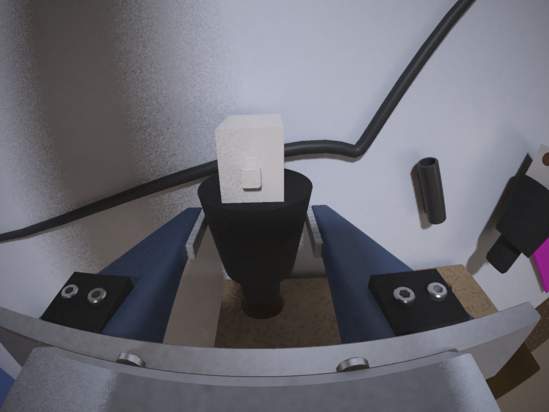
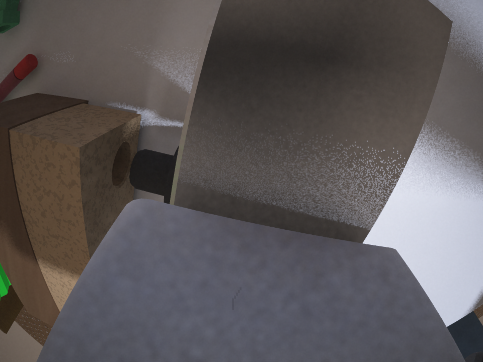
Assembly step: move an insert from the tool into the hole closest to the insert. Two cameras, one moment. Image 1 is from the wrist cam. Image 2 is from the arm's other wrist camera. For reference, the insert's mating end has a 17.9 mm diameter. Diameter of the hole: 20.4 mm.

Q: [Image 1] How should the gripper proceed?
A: It's lined up and straight, so guide it straight in.
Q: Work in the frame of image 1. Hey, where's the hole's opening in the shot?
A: x=261, y=302
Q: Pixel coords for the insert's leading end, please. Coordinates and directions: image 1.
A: x=261, y=292
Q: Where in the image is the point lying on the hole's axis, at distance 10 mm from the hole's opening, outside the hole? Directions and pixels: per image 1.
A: x=260, y=287
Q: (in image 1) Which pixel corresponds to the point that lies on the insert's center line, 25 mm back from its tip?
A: x=258, y=249
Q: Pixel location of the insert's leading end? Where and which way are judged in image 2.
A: x=136, y=167
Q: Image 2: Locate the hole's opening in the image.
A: x=123, y=164
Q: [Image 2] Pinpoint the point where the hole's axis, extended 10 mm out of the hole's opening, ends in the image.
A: x=143, y=169
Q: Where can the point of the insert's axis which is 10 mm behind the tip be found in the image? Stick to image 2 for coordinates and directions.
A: x=157, y=172
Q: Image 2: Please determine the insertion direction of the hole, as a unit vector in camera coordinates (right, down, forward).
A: [-0.96, -0.24, -0.13]
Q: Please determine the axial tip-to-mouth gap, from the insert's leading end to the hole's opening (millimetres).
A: 7
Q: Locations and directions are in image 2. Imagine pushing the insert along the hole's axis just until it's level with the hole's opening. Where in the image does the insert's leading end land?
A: x=123, y=164
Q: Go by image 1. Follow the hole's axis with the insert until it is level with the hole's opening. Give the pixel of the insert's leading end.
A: x=261, y=302
